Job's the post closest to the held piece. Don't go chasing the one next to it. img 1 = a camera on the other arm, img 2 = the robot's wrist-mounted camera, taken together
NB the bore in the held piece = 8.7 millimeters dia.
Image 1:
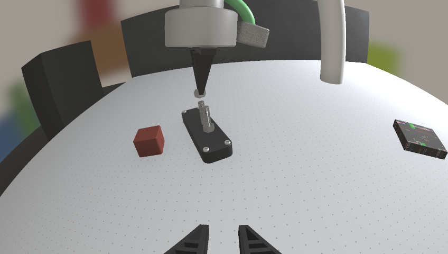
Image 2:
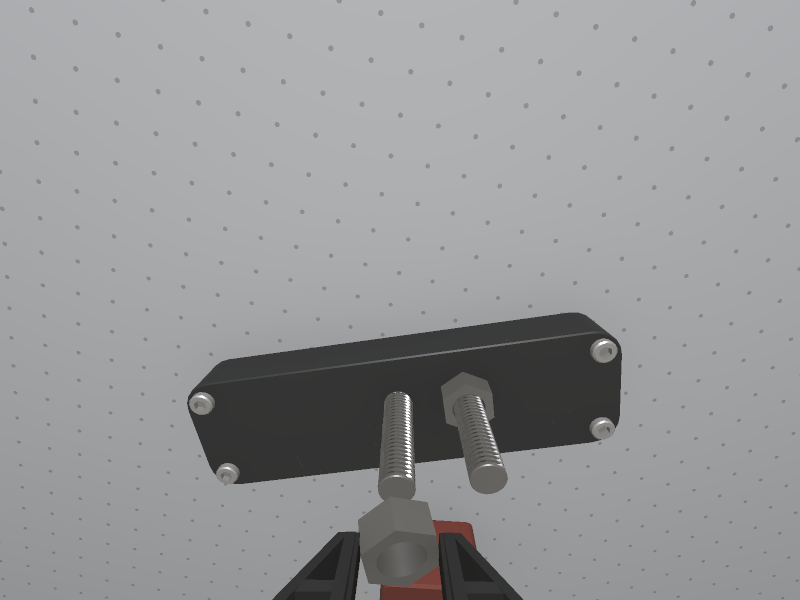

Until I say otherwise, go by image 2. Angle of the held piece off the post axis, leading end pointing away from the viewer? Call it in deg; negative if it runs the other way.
-3

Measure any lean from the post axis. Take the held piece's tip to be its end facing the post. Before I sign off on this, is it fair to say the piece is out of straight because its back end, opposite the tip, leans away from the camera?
Yes

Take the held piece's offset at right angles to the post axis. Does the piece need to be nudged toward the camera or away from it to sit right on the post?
Away from it

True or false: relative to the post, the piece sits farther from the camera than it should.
False

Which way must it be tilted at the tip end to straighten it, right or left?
right

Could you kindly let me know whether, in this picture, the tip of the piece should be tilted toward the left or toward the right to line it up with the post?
The tip should be tilted toward the right.
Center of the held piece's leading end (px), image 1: (200, 95)
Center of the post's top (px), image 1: (200, 101)
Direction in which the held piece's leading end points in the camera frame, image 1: [0.11, 0.75, 0.65]
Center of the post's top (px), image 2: (396, 490)
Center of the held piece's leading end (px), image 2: (395, 523)
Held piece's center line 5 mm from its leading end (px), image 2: (400, 549)
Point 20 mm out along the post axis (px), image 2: (394, 591)
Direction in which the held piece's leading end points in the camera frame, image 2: [-0.17, -0.37, 0.91]
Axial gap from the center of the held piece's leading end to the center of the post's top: 8.3 mm
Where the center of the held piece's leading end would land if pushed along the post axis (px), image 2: (396, 487)
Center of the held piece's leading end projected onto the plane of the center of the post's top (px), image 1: (201, 101)
